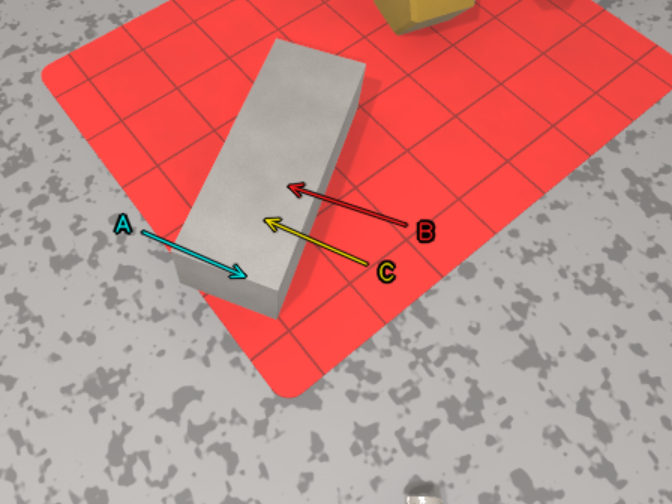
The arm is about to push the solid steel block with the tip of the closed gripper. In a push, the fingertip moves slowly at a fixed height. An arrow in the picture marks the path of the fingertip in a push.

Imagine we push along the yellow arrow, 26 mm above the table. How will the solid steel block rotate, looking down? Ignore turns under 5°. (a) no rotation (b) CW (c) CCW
b
